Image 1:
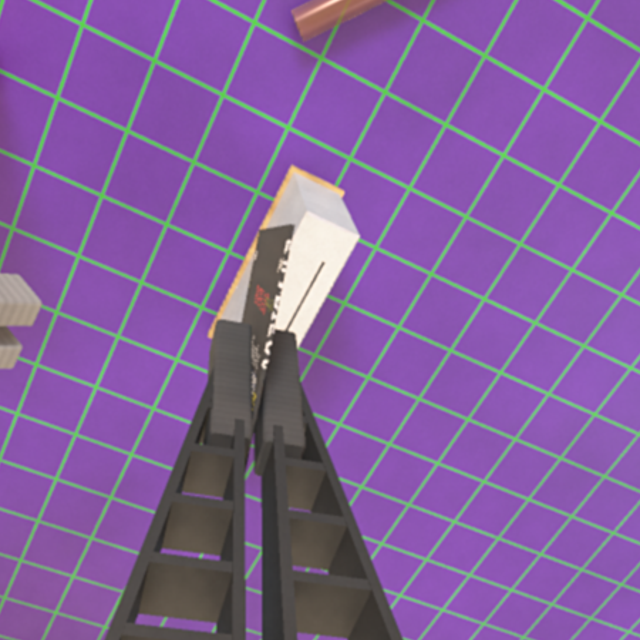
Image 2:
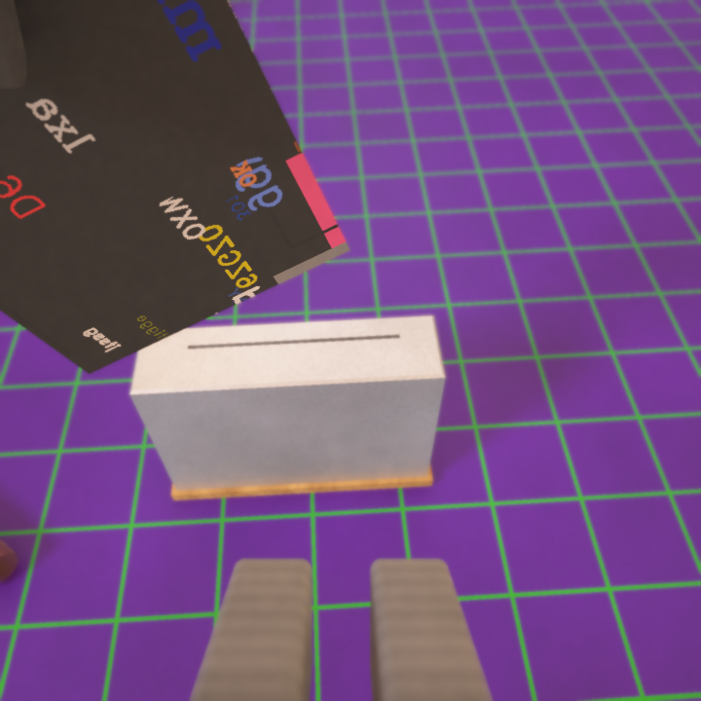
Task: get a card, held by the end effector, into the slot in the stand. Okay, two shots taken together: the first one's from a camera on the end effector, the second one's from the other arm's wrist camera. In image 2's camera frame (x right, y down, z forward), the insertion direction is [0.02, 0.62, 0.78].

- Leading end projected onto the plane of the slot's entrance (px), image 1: [239, 272]
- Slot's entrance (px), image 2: [294, 341]
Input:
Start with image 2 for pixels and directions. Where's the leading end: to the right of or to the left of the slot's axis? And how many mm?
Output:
15 mm left
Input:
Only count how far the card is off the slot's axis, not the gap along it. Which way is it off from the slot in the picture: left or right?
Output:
Left
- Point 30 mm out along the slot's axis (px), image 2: [283, 255]
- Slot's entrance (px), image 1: [288, 327]
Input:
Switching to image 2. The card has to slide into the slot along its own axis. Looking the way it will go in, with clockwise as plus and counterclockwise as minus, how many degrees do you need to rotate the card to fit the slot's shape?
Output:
+14°
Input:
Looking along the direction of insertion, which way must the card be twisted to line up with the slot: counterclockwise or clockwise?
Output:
clockwise
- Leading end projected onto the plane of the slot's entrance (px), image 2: [245, 425]
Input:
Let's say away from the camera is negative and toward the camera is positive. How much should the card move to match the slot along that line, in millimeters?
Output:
-22 mm
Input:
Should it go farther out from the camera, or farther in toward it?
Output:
Farther out from the camera, 22 mm.
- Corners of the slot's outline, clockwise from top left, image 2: [192, 345], [395, 334], [396, 338], [191, 349]
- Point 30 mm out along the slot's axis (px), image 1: [295, 366]
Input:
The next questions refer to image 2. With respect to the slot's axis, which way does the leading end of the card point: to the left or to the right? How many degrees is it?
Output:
18° right
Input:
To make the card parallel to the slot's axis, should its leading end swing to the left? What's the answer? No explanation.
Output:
Yes
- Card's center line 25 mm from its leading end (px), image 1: [247, 330]
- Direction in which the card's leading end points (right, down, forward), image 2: [0.31, 0.48, 0.82]
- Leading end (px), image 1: [243, 320]
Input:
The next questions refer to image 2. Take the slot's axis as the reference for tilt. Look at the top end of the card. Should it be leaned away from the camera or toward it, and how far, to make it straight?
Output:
Away from the camera, 4 degrees
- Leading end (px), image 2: [216, 312]
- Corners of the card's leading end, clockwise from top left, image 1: [258, 234], [261, 234], [228, 403], [225, 403]
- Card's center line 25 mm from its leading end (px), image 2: [140, 225]
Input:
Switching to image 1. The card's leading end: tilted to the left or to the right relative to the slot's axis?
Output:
Left
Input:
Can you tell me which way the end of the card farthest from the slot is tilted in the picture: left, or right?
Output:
Right
